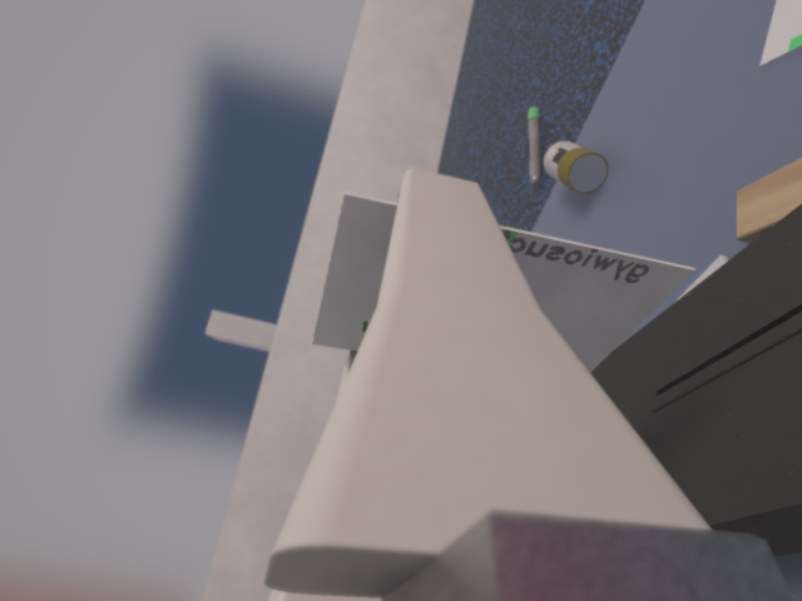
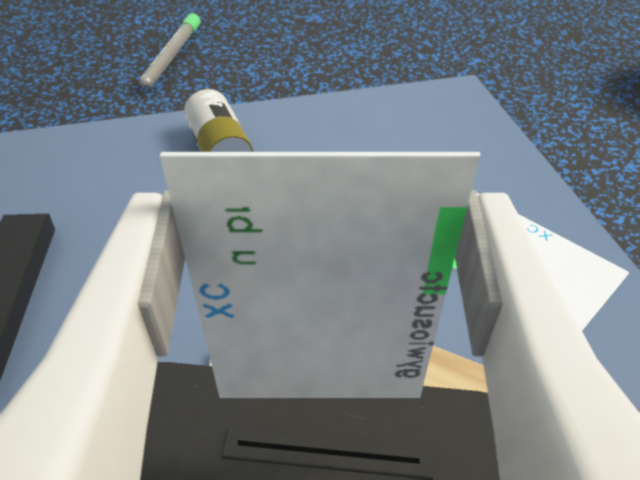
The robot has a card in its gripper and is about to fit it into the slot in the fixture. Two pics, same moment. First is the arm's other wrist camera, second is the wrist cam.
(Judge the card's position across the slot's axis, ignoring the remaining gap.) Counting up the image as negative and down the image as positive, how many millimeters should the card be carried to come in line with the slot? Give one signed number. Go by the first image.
-1.0 mm
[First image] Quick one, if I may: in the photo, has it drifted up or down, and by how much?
Down, 1.0 mm
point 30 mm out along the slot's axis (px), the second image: (329, 396)
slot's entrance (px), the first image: (721, 355)
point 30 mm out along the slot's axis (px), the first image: (627, 331)
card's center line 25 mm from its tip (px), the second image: (319, 347)
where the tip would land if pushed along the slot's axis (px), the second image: (319, 447)
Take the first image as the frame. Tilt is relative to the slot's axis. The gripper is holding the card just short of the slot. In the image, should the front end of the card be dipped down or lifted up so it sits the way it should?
down
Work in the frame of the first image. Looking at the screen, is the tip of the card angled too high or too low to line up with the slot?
Too high
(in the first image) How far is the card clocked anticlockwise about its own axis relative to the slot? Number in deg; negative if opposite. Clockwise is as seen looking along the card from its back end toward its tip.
6
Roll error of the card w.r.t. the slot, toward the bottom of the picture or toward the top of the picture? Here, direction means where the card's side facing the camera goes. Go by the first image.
up
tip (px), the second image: (319, 396)
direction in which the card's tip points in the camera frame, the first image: [0.97, 0.17, 0.19]
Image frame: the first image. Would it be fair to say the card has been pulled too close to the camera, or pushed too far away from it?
pushed
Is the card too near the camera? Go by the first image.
No
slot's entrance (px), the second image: (327, 451)
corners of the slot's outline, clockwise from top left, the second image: (239, 440), (418, 458), (418, 463), (238, 445)
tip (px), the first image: (628, 334)
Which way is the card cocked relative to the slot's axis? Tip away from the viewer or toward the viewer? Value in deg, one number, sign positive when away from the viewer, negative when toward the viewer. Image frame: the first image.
3
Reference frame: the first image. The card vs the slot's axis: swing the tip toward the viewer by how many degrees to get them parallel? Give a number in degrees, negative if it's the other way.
3
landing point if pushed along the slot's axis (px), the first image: (713, 356)
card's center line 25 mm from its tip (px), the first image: (548, 320)
